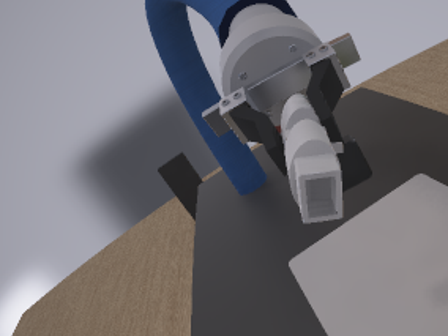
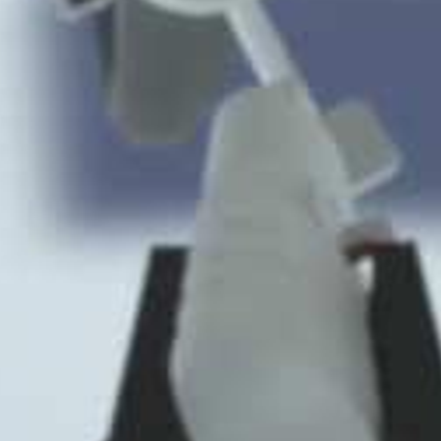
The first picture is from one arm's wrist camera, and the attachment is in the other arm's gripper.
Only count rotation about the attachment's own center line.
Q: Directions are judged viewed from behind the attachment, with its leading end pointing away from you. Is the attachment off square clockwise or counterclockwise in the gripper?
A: counterclockwise
